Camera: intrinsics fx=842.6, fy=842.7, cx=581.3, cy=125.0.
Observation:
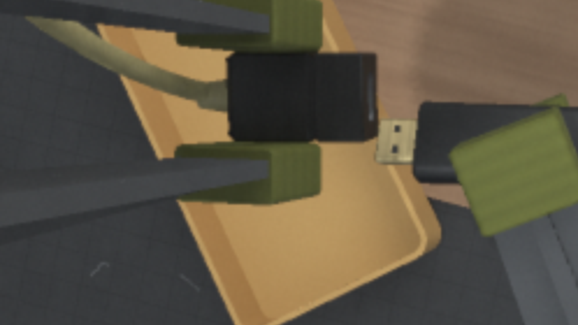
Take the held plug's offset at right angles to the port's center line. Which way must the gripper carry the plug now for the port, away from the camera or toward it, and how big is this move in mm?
Away from the camera, 2 mm.
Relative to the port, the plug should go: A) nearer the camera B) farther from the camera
B
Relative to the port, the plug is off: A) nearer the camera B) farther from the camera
A
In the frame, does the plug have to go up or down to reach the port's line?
It has to go up in the frame.
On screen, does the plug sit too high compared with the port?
No
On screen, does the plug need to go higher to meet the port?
Yes
